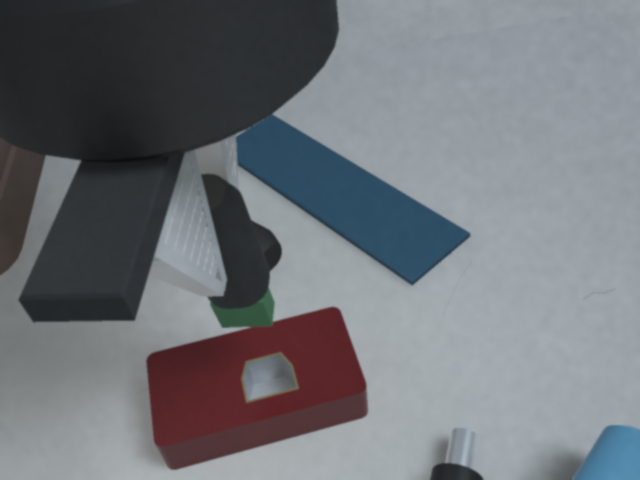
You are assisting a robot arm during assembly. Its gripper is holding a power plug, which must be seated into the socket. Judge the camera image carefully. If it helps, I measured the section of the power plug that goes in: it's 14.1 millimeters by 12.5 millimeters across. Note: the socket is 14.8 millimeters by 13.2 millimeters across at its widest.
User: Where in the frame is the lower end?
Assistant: (249, 307)

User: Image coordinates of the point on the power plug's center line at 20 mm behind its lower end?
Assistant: (231, 266)

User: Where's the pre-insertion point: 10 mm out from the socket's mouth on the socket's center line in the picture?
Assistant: (263, 357)

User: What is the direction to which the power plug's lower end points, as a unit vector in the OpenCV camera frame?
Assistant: [0.15, 0.60, 0.79]

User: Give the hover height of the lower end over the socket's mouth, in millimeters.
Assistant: 30 mm

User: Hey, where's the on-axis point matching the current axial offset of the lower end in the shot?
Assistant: (252, 315)

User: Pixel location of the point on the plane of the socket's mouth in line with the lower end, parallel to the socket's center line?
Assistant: (265, 368)

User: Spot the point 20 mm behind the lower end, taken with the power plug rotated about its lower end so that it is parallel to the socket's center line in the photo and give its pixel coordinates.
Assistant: (237, 259)

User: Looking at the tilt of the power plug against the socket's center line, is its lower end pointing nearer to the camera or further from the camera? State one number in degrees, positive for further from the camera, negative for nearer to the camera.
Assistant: 5

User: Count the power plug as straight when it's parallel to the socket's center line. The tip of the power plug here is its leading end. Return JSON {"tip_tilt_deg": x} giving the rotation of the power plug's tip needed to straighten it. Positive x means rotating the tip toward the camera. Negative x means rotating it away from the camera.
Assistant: {"tip_tilt_deg": 5}

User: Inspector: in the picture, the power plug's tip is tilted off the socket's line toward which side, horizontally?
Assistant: Right

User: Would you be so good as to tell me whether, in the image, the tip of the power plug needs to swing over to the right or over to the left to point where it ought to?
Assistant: It needs to swing 5° over to the left.

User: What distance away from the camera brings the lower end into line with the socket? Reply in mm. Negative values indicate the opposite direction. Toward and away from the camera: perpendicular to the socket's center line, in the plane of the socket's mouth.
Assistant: -3

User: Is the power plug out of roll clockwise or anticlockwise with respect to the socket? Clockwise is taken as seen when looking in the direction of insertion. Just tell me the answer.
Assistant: clockwise

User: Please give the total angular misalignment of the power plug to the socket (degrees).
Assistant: 7°
